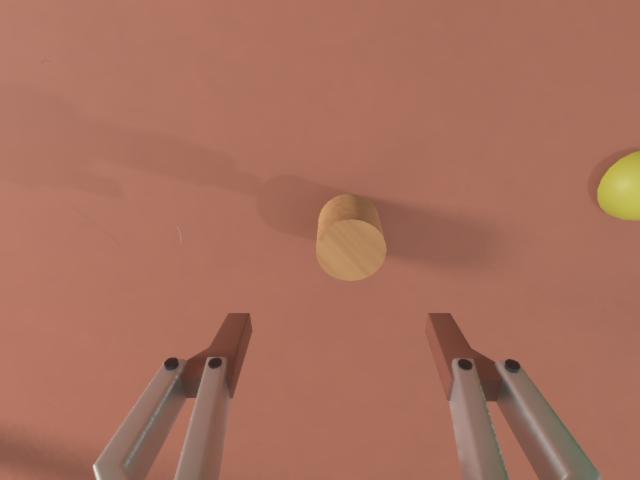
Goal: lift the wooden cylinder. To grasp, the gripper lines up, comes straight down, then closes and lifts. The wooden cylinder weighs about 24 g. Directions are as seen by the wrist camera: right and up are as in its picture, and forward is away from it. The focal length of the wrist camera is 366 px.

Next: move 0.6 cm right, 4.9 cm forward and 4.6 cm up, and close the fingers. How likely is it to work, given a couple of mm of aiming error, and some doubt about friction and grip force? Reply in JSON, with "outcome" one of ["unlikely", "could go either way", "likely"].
{"outcome": "could go either way"}

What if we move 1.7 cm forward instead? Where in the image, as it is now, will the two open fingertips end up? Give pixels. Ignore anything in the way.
(258, 314) and (415, 314)

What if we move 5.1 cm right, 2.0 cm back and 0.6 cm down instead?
(382, 351) and (587, 351)

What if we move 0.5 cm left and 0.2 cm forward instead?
(239, 321) and (412, 322)

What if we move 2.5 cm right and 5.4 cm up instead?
(312, 194) and (488, 191)
